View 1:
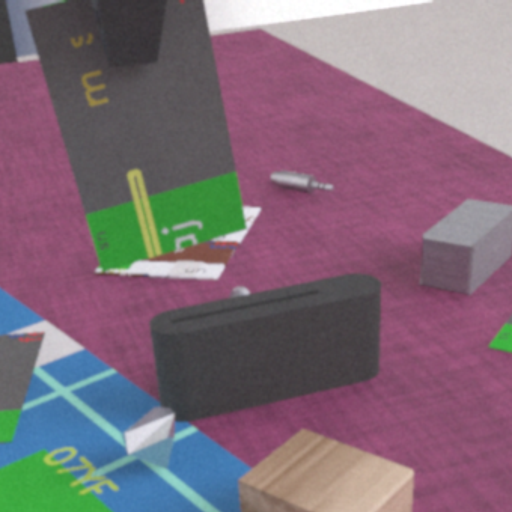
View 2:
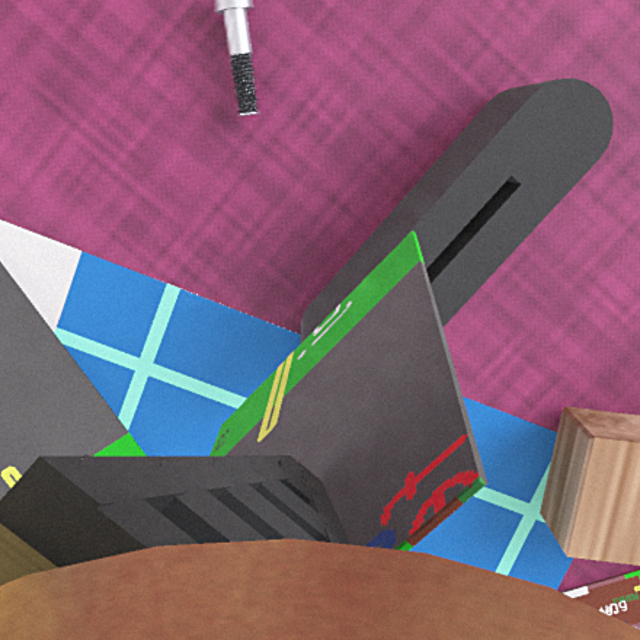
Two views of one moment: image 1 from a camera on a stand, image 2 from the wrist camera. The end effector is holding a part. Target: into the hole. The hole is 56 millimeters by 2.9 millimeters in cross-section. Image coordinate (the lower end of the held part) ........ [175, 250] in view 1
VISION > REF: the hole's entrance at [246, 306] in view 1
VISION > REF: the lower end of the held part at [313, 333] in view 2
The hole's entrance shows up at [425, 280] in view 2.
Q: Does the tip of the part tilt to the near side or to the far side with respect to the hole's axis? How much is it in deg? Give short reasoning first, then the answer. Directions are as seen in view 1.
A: If it were straight, the part would be seen about 68° from end-on
It's seen about 67° from end-on
Its tail end leans 68 - 67 = 1° to the near side, so its tip points to the far side
Final answer: Far side, 1°

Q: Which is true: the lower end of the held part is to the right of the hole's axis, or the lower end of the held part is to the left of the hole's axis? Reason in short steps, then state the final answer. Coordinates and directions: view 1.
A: Tip at [175, 250], hole at [246, 306]
Gap along the axis ≈ 20.1 mm
Pushed straight in, it lands at [181, 301]
Its miss has a component of 64.5 px left
Scale that way ≈ 2.75 px/mm
Offset = 64.5 / 2.75 = 23.5 mm
Final answer: Left

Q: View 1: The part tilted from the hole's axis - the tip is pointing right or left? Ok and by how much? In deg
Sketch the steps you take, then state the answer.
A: Tip at [175, 250]
50 mm back along its center line: [141, 108]
If it were straight, that would be at [158, 104]
The difference has a component of 17.8 px left
At about 3.09 px/mm, that's 17.8 / 3.09 = 5.8 mm
Its tail end leans asin(5.8 / 50) = 7° that way, so its tip points right
Final answer: Right, 7°

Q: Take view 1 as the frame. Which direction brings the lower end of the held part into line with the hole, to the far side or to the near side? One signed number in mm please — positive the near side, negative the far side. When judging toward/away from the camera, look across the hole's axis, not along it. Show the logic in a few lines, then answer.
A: View 1: tip at [175, 250], hole at [246, 306]
View 2: tip at [313, 333], hole at [425, 280]
Let g be the gap along the axis, d the offset away from view 1's camera, and s the offset to the right in view 1
s ≈ -23.5 mm
In view 1 it looks 21.5 mm out along the axis: 0.9 g + 0.44 d + 0.02 s = 21.5
In view 2 it looks -5.3 mm out along the axis: 0.25 g - 0.97 d + 0.08 s = -5.3
Solving: g = 20.1 mm, d = 8.7 mm
Final answer: 8.7

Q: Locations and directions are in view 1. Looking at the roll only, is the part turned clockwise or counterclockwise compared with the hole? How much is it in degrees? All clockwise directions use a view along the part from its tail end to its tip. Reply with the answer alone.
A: Clockwise, 1°

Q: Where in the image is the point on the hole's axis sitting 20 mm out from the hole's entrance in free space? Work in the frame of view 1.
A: [242, 254]

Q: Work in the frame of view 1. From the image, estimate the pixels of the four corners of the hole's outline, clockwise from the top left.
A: [170, 320], [317, 290], [320, 293], [172, 323]

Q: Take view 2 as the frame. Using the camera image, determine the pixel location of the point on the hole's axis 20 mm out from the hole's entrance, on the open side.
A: [441, 300]

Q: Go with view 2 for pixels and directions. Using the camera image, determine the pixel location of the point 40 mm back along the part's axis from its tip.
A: [296, 430]

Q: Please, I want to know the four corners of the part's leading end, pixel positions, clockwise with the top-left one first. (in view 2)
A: [406, 235], [410, 239], [229, 422], [226, 419]

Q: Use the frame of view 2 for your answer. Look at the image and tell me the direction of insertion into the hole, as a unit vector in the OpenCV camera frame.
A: [0.00, -0.22, 0.98]

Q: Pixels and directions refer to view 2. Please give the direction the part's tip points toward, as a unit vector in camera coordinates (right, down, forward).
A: [0.08, -0.30, 0.95]

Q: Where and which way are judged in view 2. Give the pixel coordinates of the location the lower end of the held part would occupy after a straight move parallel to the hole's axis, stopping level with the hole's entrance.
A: [312, 309]
